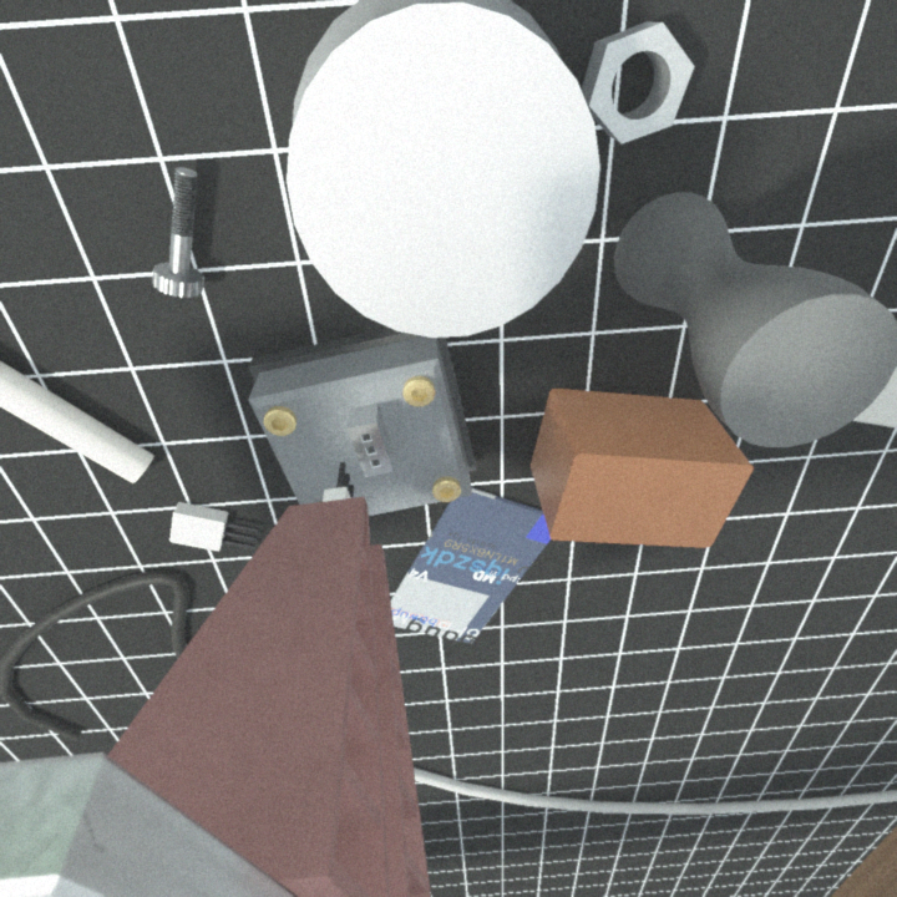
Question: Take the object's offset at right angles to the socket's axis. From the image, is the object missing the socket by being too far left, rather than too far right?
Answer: Yes
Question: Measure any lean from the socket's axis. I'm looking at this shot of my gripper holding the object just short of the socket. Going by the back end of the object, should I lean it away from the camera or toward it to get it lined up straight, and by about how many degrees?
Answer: Toward the camera, 5°
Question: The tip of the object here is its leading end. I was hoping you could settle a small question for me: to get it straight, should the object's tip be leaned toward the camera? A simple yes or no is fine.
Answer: No
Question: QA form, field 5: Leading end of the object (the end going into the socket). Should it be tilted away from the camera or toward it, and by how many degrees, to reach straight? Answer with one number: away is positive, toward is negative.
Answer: 5°
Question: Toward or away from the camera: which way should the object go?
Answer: Toward the camera
